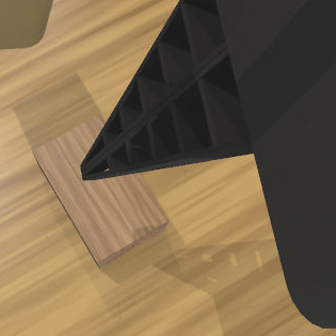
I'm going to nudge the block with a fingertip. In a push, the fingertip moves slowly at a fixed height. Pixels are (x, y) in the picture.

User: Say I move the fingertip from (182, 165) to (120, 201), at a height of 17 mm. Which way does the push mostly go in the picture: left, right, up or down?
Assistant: left

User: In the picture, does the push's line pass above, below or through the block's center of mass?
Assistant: Below it

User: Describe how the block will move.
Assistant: It slides, and turns clockwise by about 20° (seen from above).
